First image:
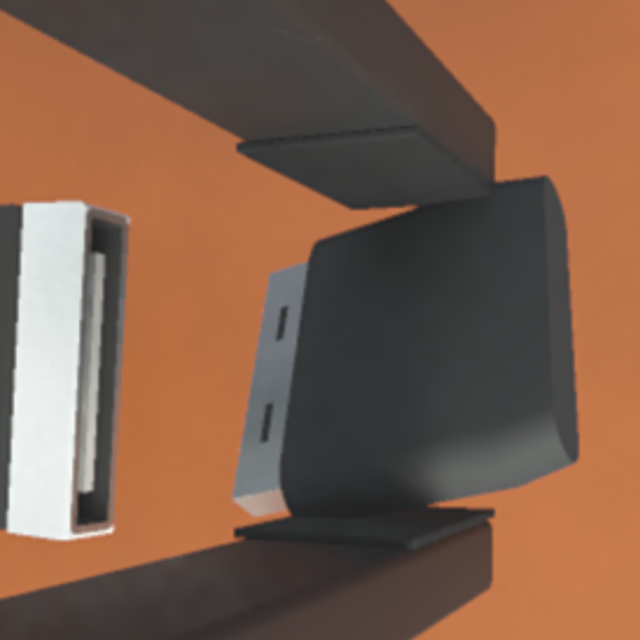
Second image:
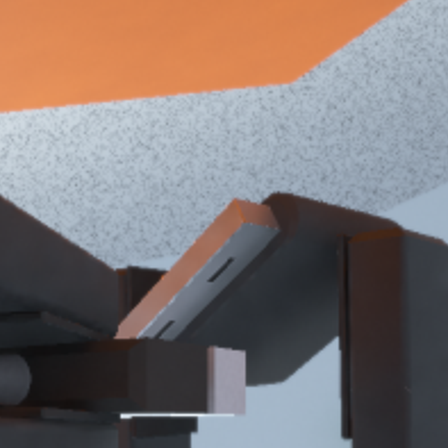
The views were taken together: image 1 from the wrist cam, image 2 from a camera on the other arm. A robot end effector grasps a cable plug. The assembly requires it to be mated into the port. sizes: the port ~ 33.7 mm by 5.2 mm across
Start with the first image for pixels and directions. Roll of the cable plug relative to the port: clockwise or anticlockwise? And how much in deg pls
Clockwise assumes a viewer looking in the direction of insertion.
31 deg clockwise

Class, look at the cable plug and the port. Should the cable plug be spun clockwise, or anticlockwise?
anticlockwise

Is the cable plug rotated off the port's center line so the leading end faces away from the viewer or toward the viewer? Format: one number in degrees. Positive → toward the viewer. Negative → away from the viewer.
-1

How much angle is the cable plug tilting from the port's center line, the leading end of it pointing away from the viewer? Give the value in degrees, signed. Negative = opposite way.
1

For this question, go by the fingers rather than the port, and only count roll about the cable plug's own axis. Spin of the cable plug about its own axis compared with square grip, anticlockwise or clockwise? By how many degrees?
31 deg clockwise

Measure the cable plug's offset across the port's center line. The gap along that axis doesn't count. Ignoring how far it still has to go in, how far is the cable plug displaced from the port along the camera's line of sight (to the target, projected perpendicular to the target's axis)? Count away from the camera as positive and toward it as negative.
+15.3 mm

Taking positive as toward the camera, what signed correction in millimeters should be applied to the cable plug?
+15.3 mm
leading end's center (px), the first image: (261, 387)
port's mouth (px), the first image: (99, 373)
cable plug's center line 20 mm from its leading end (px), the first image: (408, 348)
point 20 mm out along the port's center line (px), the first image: (254, 382)
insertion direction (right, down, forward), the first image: [-0.92, -0.06, 0.38]
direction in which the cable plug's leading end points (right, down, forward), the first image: [-0.90, 0.21, 0.39]
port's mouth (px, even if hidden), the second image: (127, 388)
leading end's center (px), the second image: (168, 287)
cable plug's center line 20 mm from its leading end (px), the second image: (262, 301)
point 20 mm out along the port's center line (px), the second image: (201, 393)
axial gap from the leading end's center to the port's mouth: 1.14 cm
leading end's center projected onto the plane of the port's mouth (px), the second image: (123, 276)
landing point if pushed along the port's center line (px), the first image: (183, 383)

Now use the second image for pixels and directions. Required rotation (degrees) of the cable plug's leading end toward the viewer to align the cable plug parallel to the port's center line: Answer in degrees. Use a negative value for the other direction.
16
